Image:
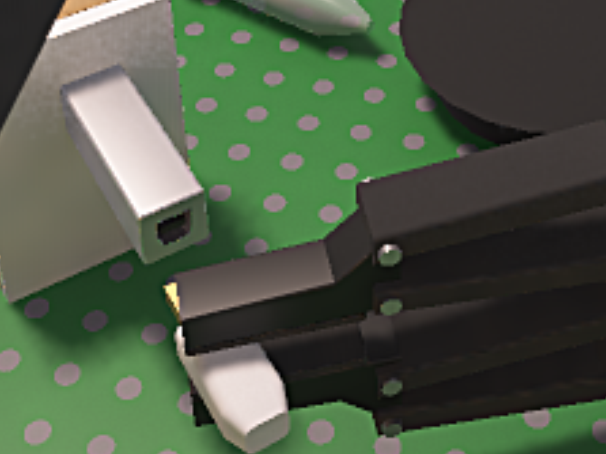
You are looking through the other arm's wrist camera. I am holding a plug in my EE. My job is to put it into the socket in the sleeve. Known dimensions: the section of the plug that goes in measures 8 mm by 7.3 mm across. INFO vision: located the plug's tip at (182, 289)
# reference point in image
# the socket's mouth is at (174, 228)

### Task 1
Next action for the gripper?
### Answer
Shift the plug 5.6 mm right and 1.7 mm away from the camera. Then slide it straight in.

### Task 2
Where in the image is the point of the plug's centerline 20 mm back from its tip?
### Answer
(221, 356)

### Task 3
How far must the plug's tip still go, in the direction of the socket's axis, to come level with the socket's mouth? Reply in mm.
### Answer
17.1 mm

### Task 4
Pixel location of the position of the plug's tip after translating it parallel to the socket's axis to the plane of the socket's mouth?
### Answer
(151, 238)
